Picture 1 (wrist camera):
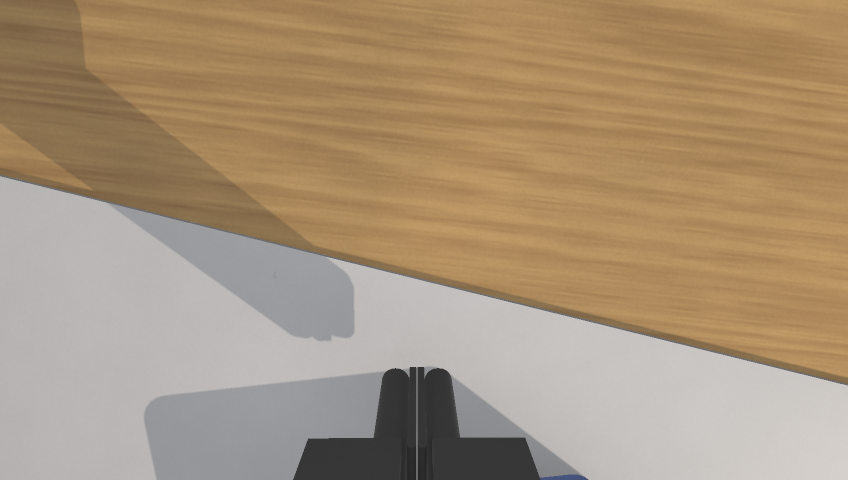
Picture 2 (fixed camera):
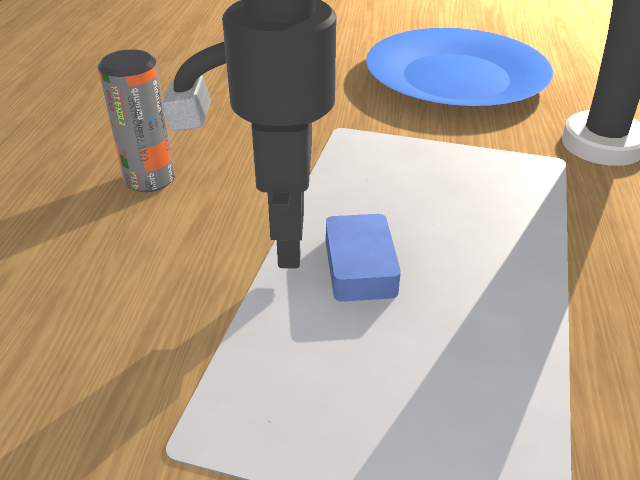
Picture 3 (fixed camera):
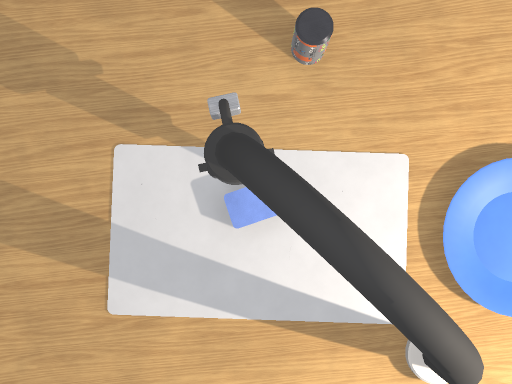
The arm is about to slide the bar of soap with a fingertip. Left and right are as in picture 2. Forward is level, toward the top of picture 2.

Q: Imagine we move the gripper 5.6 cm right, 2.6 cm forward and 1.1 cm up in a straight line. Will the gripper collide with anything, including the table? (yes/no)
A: yes
